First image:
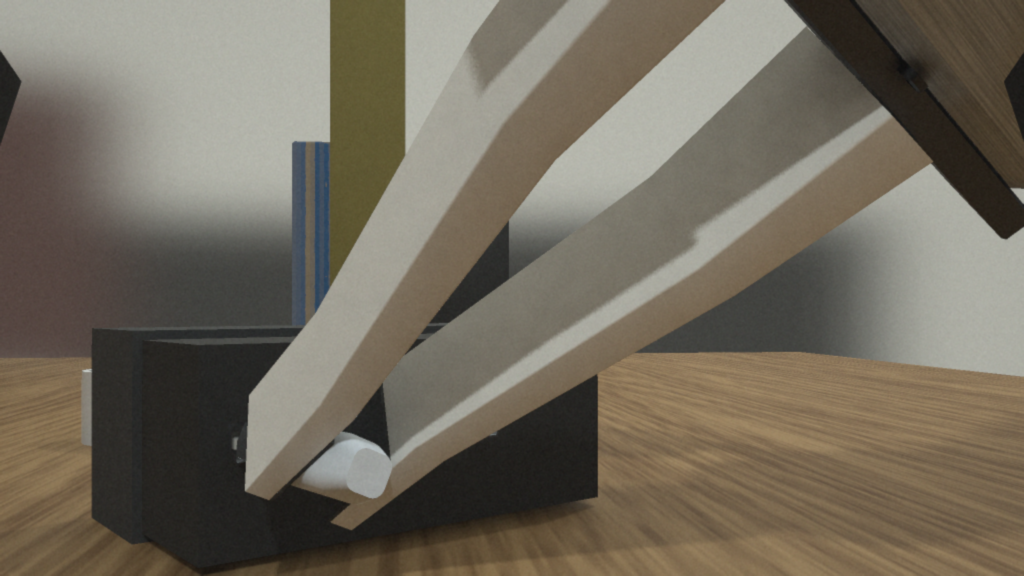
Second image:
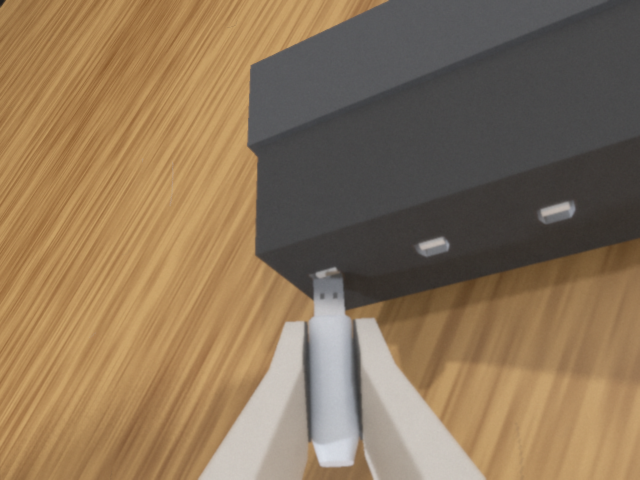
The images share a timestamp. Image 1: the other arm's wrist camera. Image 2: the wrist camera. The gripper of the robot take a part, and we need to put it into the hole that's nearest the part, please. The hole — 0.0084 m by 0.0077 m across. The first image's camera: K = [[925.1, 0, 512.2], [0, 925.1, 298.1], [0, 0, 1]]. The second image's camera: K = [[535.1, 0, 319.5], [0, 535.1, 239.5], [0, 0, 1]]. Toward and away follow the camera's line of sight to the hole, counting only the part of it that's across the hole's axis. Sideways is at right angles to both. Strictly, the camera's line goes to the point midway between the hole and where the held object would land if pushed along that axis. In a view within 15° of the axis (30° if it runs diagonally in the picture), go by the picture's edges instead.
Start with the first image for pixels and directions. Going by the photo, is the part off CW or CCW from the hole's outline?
It's off 25.4° CW.
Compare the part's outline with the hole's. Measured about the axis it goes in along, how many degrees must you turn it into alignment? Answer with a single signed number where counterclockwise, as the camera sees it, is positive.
+25.4 degrees
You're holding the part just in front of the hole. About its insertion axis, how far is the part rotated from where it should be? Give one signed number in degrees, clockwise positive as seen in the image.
+25.4°
